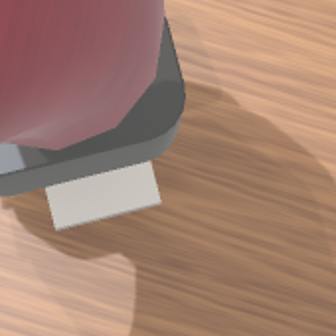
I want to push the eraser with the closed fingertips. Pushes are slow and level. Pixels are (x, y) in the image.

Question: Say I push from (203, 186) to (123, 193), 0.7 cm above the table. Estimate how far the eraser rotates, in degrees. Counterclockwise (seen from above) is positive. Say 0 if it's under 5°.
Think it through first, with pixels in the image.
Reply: In the image, it goes mostly left.
The center of mass is at (103, 195).
The push's line passes through the center of mass.
Pushing left, through the center of mass, slides it with almost no turn.
Answer: 0
